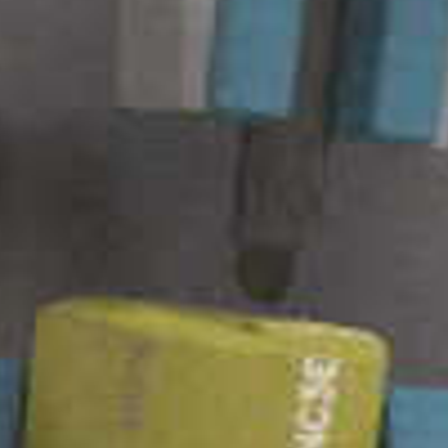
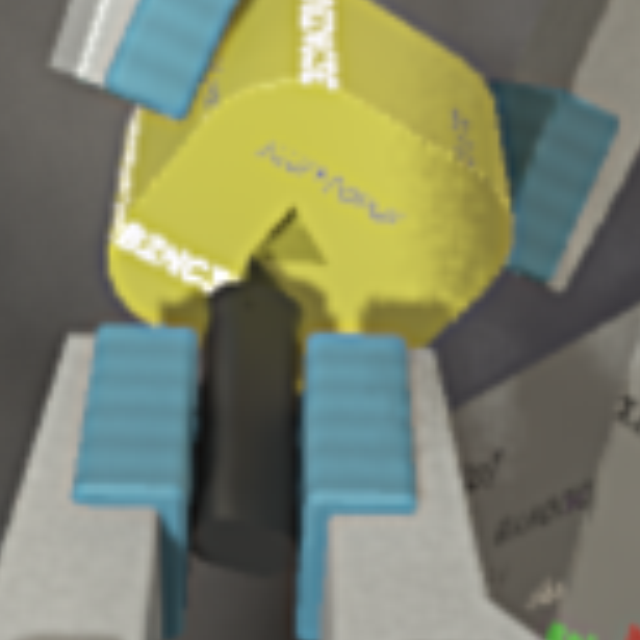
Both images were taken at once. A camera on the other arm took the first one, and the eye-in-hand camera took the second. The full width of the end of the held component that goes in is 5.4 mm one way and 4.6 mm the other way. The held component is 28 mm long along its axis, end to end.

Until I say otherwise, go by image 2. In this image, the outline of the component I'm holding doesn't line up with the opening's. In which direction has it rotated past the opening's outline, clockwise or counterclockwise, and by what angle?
Counterclockwise, 11.9°.
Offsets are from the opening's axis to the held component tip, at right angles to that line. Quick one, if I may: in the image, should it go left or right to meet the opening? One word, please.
right
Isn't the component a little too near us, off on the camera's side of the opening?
No
